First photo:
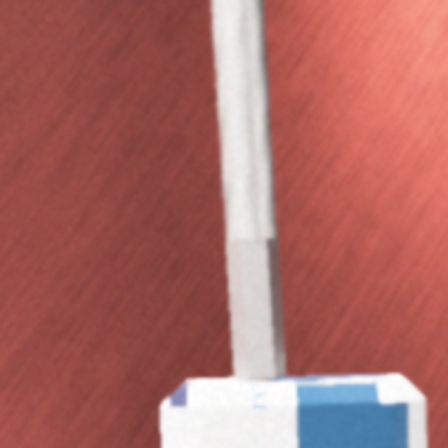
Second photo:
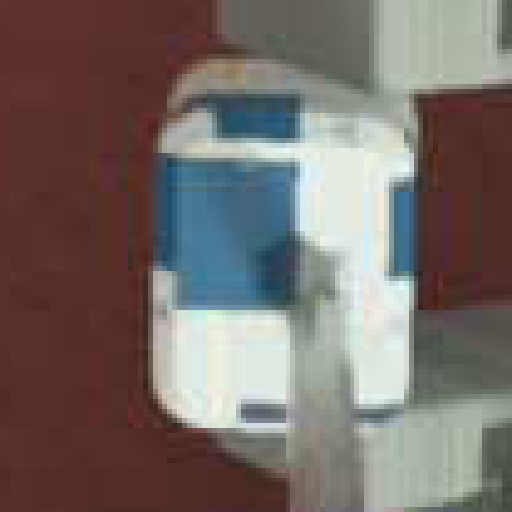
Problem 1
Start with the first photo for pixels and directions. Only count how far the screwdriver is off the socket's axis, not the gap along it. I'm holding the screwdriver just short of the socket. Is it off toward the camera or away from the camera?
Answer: It's off toward the camera.
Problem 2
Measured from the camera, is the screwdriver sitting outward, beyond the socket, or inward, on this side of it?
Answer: Inward
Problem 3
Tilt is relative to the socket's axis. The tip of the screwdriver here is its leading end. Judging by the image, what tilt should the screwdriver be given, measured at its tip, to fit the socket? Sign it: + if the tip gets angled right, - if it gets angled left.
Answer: -2°
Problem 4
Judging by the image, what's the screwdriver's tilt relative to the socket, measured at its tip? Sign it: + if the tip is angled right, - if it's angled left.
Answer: 2°
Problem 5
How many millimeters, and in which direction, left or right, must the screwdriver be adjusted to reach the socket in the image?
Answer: 2.6 mm, right
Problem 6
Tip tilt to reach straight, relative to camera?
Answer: 2° toward the camera.
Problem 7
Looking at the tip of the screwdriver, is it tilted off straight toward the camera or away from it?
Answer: Away
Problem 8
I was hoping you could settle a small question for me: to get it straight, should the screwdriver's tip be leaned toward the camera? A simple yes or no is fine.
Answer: Yes
